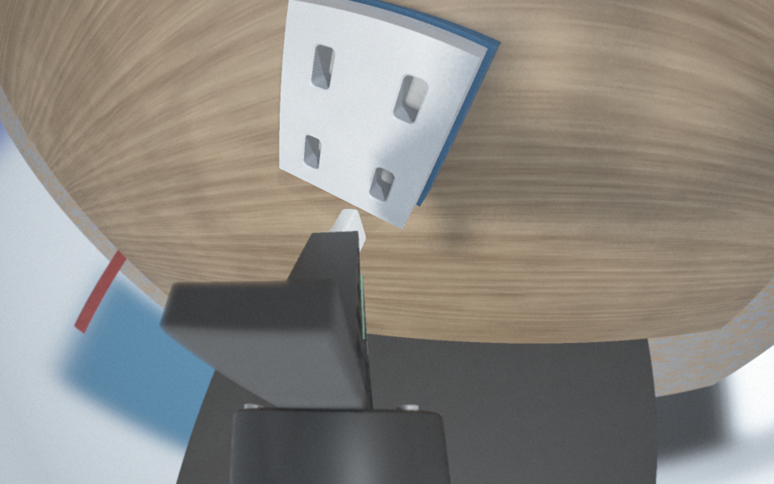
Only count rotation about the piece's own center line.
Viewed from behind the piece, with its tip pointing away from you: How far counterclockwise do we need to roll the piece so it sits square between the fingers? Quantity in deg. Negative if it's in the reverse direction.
-12.1

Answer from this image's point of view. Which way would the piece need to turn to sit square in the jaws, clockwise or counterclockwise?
Clockwise

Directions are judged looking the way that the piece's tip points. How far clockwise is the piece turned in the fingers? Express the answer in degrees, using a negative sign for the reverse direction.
-12.1

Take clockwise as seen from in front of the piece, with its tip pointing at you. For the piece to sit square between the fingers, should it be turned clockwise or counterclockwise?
Counterclockwise
